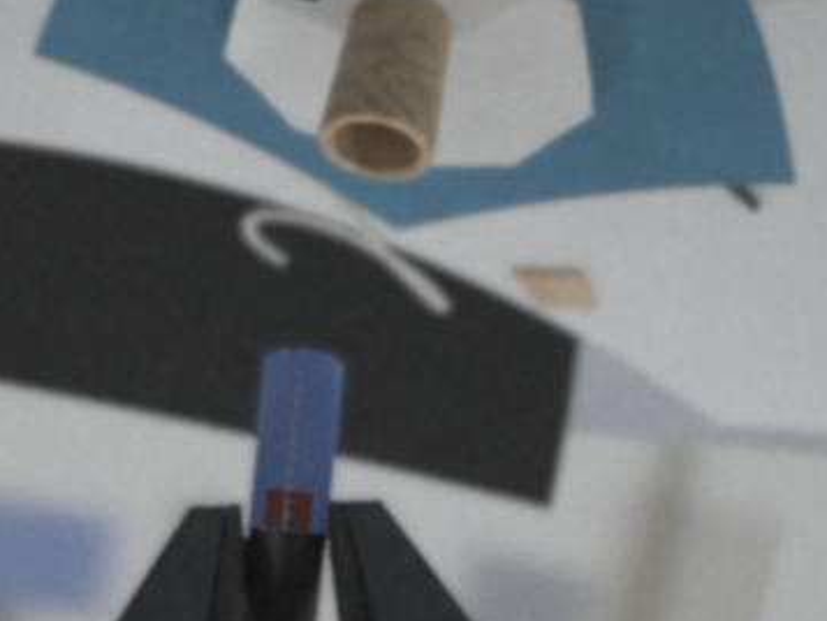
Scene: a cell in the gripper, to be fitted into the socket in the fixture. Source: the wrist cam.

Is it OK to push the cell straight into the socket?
Not yet. Swing the cell's back end 7° to the left and 5° away from the viewer, pivoting on its tip. Shift the cell 3.3 mm to the right. Then guide it straight in.
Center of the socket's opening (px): (375, 150)
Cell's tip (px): (304, 360)
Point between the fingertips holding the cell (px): (286, 526)
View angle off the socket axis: 55°

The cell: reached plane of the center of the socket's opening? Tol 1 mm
No
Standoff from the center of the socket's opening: 35.0 mm
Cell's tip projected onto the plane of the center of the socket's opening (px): (353, 146)
